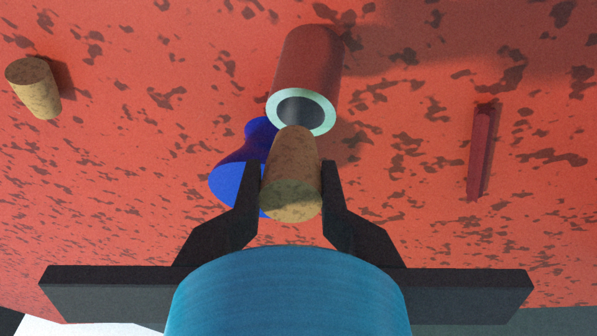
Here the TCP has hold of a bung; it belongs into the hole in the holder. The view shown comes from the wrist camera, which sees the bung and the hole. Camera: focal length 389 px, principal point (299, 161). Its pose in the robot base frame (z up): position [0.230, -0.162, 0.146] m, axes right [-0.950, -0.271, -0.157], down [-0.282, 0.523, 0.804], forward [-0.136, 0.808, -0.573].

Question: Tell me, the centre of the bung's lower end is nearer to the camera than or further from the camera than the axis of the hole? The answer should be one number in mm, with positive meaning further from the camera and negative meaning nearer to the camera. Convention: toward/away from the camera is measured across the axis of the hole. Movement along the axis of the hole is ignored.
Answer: 0
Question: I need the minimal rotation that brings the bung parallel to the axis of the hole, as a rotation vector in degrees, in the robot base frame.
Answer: [-14, 3, 0]
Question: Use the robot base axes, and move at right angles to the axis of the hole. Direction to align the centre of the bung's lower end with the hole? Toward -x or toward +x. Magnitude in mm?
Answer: 0 mm
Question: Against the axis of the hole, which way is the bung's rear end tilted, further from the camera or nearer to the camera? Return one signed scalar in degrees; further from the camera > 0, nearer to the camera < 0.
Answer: -13.7
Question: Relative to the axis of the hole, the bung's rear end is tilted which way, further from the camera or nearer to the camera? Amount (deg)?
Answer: nearer, 13.7°
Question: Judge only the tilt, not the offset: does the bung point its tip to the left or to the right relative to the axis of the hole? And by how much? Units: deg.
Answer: left, 4.6°
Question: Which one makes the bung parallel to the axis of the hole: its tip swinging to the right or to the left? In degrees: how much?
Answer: right, 4.6°
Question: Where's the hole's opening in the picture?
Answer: (300, 114)
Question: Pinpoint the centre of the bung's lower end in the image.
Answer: (294, 141)
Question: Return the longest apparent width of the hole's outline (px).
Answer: 49 px
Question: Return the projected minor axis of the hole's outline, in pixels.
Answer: 33 px
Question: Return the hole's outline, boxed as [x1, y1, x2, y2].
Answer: [276, 96, 325, 130]
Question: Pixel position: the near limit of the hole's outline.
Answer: (304, 97)
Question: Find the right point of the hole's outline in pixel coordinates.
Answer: (324, 119)
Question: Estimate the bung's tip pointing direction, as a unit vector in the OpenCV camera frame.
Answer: [0.04, -0.66, 0.75]
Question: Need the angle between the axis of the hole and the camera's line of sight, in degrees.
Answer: 48.2°
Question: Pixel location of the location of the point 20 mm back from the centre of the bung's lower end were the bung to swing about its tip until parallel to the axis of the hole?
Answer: (285, 185)
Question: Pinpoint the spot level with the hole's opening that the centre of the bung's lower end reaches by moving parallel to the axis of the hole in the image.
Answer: (300, 114)
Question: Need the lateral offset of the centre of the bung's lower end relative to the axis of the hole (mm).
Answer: 0 mm
